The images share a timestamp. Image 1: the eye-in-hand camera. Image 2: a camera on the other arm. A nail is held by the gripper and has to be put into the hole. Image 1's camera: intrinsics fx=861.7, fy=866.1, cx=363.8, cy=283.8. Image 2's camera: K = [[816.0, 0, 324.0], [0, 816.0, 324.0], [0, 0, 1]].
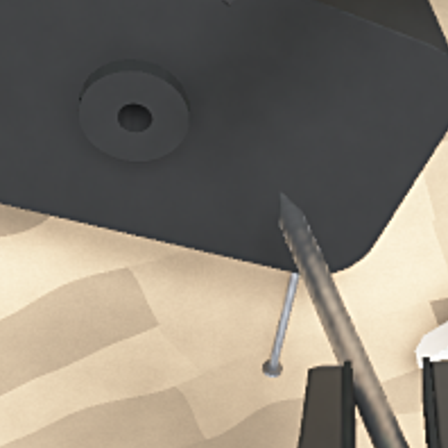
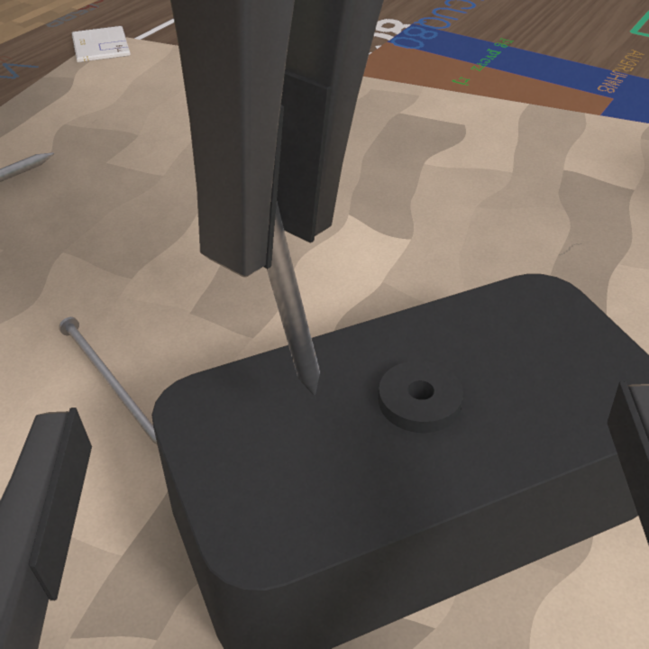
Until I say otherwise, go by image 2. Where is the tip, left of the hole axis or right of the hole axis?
Left

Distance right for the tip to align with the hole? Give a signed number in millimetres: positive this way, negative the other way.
20.9

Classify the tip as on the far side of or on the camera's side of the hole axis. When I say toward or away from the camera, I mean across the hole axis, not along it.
Camera's side

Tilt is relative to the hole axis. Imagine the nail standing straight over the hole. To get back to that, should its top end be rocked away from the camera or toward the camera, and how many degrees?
Away from the camera, 8 degrees.

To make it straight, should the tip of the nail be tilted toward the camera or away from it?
The tip should be tilted 8° toward the camera.

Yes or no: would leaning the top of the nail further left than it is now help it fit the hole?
no

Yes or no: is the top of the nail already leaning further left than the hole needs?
yes
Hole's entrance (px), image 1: x=134, y=118
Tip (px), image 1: x=280, y=193
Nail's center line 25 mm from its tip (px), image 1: x=327, y=302
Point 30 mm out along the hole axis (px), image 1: x=130, y=245
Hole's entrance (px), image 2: x=421, y=390
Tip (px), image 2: x=314, y=393
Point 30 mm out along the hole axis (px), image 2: x=432, y=275
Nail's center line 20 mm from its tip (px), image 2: x=295, y=324
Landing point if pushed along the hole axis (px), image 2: x=314, y=428
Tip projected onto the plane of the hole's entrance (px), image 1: x=274, y=156
